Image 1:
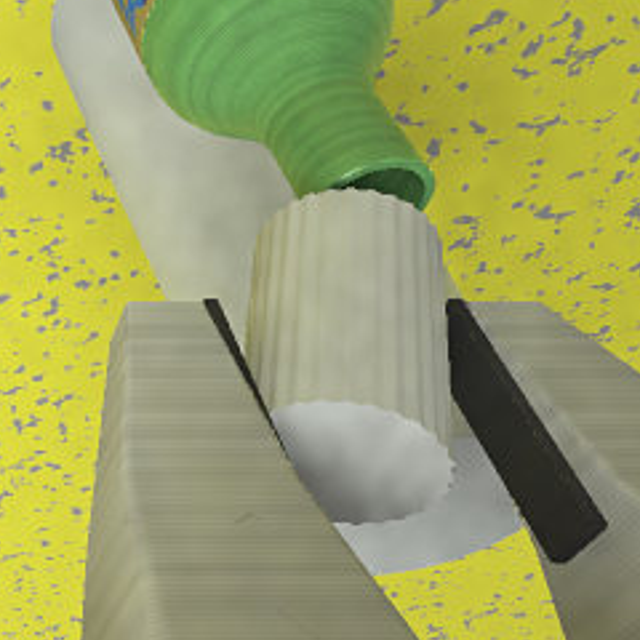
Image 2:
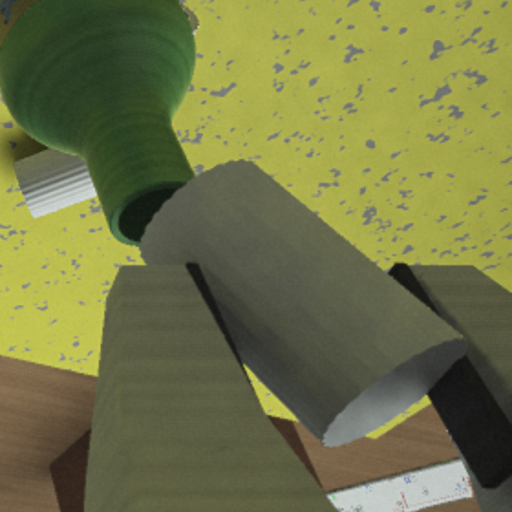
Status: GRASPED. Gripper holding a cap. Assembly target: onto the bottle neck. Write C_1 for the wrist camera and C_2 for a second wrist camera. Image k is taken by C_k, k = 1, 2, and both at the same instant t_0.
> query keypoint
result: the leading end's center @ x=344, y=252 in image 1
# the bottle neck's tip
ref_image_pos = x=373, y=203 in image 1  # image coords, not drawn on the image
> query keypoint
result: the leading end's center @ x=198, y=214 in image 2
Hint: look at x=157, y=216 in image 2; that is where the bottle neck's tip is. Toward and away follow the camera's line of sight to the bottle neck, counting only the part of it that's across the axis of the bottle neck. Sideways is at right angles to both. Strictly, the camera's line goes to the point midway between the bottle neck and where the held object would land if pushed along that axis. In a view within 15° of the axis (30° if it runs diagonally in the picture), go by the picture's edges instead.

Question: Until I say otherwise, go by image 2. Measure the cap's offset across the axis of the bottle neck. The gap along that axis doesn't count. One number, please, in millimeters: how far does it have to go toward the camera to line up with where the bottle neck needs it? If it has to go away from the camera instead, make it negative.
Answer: -2 mm
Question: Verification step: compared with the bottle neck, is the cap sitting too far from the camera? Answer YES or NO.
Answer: NO
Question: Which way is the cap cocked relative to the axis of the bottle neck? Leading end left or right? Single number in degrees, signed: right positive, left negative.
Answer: -19
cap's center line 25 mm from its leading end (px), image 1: x=340, y=433
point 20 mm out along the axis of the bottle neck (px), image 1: x=466, y=350
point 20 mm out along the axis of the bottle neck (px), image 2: x=210, y=342
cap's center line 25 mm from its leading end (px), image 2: x=364, y=367
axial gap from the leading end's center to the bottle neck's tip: 0.3 cm
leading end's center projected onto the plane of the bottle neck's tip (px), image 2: x=189, y=195
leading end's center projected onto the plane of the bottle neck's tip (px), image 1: x=331, y=229
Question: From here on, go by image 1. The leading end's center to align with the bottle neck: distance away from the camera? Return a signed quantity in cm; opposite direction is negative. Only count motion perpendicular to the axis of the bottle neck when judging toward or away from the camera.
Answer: -0.1
